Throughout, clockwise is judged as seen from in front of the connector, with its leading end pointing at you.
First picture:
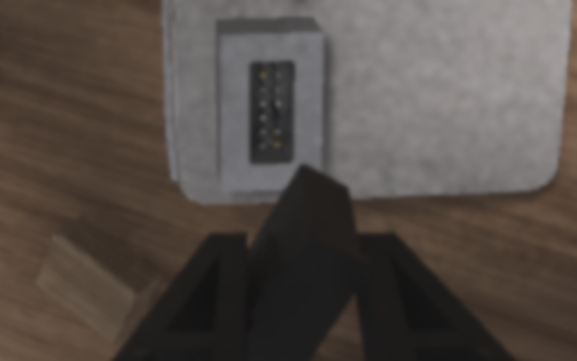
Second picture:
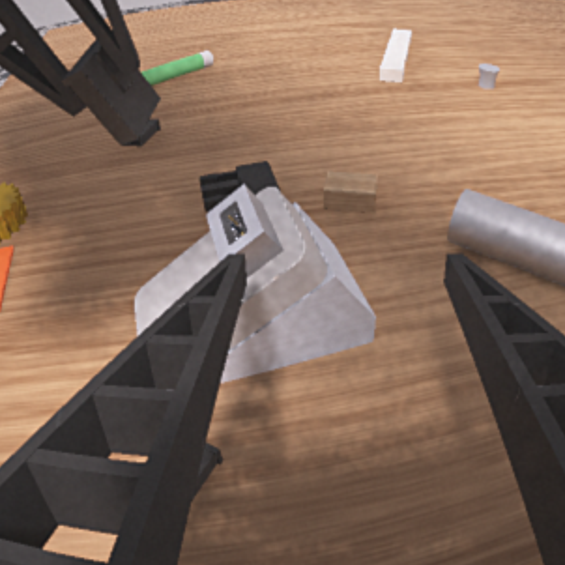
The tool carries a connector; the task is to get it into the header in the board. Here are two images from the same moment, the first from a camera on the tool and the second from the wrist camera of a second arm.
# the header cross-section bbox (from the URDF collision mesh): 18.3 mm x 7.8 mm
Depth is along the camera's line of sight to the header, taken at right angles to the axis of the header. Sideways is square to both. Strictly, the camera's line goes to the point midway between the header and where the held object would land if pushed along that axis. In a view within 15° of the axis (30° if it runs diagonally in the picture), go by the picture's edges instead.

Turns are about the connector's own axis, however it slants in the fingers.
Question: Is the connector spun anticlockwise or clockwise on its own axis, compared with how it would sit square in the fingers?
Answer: Anticlockwise
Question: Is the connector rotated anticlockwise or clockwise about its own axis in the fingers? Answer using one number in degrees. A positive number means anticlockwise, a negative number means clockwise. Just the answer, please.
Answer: 30
